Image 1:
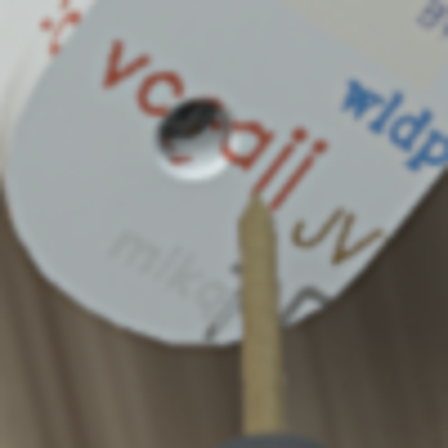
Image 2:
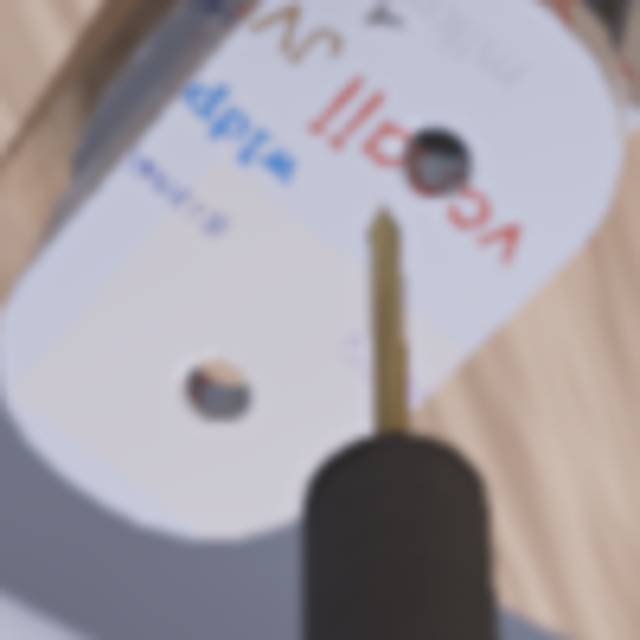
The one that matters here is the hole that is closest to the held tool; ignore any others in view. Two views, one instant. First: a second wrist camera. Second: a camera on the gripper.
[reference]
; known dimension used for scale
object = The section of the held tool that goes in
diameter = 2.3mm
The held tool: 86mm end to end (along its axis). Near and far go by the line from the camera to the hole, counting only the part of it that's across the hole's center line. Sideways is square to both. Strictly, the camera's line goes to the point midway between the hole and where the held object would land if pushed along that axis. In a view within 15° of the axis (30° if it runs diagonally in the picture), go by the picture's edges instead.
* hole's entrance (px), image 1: [196, 138]
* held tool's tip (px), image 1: [255, 193]
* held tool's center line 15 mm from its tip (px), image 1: [261, 332]
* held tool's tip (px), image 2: [383, 204]
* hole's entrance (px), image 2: [435, 161]
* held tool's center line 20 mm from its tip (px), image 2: [390, 383]
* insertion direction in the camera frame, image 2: [0.19, -0.73, 0.66]
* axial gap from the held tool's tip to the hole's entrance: 6 mm
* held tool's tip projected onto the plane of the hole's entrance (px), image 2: [400, 151]
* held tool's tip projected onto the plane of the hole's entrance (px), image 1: [233, 141]
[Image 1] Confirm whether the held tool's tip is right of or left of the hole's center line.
right
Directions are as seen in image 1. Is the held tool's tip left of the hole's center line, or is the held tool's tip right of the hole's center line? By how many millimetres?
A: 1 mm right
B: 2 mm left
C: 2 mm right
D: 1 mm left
C
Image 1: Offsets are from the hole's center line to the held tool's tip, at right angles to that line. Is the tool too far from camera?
Yes
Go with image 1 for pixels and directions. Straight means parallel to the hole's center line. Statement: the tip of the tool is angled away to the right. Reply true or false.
true
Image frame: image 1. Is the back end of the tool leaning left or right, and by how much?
Left, 11.3°
